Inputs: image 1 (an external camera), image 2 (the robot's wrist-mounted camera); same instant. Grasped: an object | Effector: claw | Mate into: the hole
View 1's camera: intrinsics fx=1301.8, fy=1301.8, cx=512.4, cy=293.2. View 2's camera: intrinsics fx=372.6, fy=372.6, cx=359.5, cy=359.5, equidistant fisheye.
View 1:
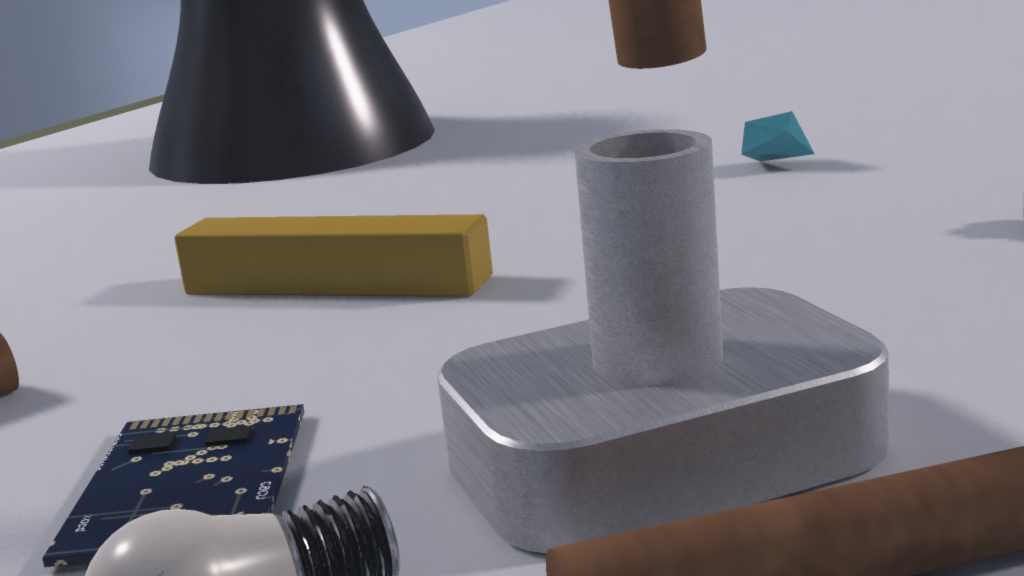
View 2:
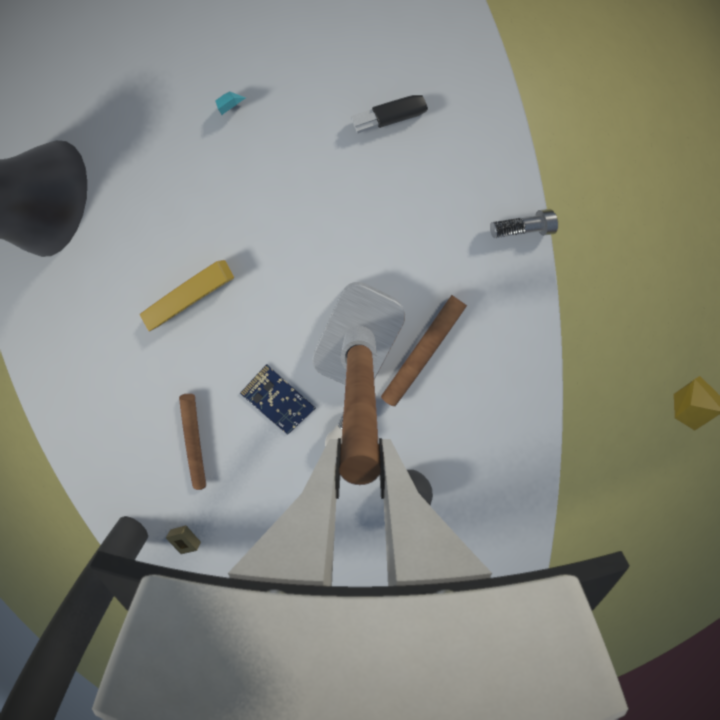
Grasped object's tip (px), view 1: (661, 55)
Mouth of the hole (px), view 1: (642, 144)
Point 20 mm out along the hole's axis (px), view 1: (633, 11)
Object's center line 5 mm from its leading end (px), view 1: (657, 22)
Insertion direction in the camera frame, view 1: [0.10, 0.94, 0.33]
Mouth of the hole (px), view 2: (358, 357)
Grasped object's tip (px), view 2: (359, 356)
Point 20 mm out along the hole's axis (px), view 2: (358, 370)
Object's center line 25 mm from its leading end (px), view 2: (359, 378)
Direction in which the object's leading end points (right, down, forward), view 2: [0.00, -0.43, 0.90]
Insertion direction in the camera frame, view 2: [0.01, -0.32, 0.95]
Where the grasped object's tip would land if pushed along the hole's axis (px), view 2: (360, 349)
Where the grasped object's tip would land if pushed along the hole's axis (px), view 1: (666, 137)
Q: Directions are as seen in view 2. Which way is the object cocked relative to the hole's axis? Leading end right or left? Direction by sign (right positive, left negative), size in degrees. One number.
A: -0.6
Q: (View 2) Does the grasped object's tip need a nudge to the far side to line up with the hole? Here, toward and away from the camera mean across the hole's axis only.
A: Yes
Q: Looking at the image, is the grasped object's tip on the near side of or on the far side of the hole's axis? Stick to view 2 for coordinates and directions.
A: Near side
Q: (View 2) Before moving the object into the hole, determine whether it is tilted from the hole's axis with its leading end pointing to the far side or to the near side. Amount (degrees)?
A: 6.7 degrees to the near side
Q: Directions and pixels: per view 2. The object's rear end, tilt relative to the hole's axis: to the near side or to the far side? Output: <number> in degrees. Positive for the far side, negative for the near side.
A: 6.7
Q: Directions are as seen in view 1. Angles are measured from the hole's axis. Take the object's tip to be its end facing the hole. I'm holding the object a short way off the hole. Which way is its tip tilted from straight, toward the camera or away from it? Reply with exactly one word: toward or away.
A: away
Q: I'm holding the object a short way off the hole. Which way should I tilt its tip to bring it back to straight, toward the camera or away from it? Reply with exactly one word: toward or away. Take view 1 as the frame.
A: toward
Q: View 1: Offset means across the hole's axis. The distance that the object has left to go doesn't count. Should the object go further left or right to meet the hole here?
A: left
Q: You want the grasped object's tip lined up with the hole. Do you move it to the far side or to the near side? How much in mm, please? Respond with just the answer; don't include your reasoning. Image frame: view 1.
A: 3.4 mm to the near side
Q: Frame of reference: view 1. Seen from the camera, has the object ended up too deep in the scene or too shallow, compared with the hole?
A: Too deep
